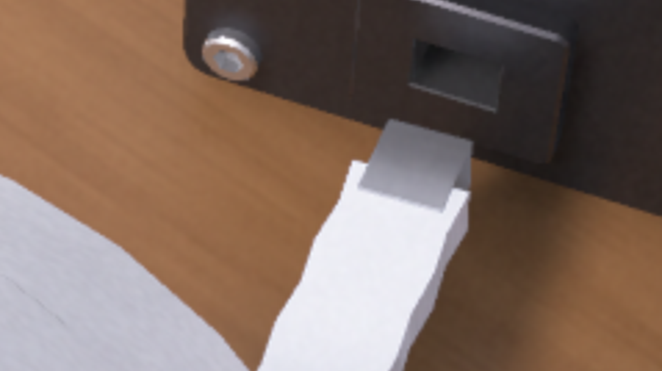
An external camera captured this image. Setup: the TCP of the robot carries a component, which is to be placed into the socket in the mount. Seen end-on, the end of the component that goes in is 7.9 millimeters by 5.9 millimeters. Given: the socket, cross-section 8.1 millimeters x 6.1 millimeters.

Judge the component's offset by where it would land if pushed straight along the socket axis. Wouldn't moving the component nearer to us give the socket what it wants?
Yes
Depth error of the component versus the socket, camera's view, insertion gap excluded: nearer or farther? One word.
farther
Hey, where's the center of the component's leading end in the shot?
[430, 150]
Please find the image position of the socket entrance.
[454, 75]
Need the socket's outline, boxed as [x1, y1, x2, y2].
[410, 40, 500, 110]
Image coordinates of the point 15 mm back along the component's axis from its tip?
[374, 272]
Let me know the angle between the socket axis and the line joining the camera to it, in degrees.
50
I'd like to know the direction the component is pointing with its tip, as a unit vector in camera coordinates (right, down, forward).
[0.41, -0.68, 0.61]
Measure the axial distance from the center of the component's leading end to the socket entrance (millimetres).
6
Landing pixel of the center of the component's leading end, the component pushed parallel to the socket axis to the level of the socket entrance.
[453, 101]
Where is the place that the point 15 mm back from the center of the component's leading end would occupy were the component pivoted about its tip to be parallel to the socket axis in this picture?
[374, 272]
